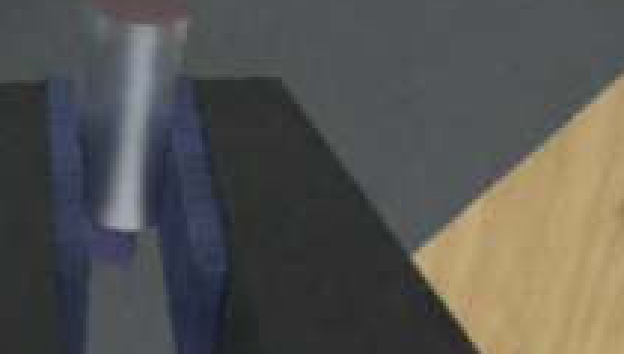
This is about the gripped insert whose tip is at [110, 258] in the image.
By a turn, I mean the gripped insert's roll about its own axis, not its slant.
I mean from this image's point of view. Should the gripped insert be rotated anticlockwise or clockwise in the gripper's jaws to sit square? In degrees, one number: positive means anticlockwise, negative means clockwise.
17

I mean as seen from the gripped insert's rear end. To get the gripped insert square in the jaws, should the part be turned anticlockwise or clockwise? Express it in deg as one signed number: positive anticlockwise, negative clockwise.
17
